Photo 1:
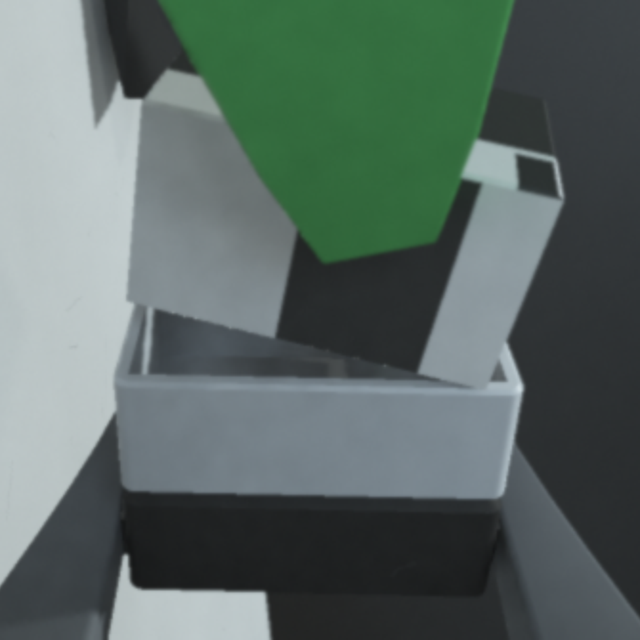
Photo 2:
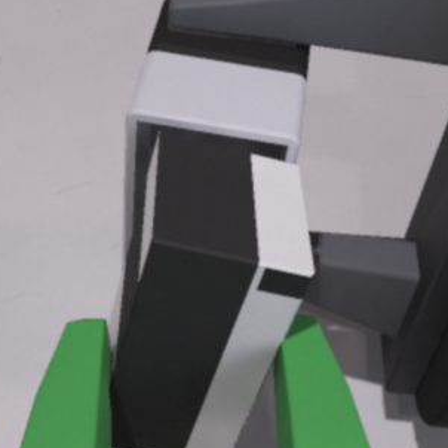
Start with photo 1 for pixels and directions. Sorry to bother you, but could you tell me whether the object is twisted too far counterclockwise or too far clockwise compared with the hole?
Clockwise

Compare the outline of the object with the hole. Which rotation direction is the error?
Clockwise

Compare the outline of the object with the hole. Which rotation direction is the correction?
Counterclockwise

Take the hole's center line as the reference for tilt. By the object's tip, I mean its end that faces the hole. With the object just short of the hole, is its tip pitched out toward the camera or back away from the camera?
Back away from the camera

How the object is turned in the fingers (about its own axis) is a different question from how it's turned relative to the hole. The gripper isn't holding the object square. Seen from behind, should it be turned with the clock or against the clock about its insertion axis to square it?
It should be turned against the clock.

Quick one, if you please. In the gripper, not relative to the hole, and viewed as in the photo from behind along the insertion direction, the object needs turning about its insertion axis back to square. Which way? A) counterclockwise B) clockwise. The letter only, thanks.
A

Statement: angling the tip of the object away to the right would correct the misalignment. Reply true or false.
true

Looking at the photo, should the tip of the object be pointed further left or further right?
It should be pointed further right.

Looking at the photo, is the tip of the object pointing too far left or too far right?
It's pointing too far left.
